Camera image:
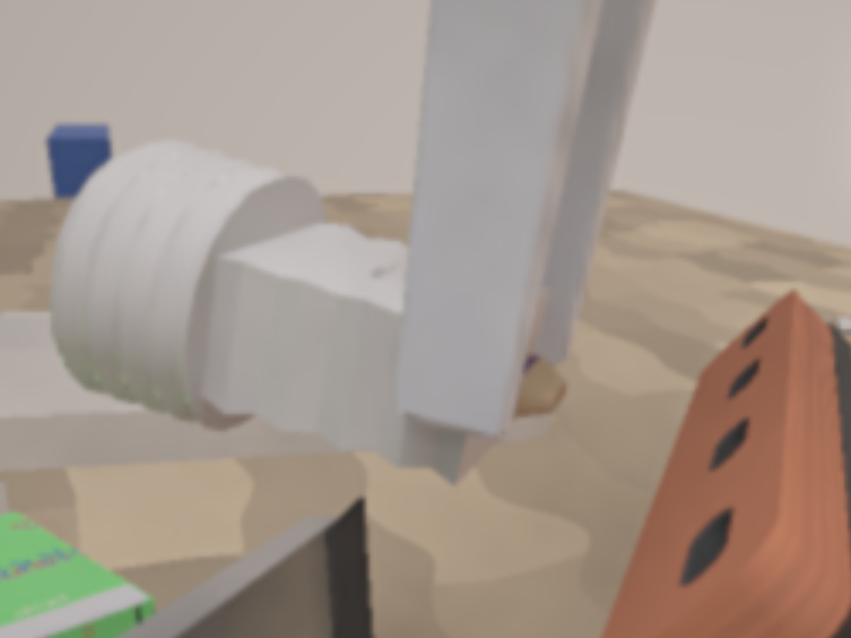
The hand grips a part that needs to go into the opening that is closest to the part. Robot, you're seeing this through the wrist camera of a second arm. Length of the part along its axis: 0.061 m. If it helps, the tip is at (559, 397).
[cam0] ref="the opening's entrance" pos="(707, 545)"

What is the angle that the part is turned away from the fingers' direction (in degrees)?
87.3°
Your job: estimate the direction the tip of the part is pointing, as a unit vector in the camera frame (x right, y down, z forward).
[0.95, 0.30, -0.05]
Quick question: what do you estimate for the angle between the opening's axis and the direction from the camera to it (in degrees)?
75.9°
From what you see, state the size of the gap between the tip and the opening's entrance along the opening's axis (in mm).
28.8 mm
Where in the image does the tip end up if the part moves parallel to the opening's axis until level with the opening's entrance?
(706, 547)
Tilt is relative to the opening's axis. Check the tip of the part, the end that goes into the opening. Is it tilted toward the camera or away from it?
Toward the camera
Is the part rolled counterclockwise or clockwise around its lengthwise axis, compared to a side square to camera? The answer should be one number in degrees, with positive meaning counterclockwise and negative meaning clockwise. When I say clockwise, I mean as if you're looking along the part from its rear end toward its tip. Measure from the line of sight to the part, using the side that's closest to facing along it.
-21.6
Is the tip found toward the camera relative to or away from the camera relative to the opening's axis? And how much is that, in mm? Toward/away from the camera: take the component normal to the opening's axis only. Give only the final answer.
Toward, 0.4 mm
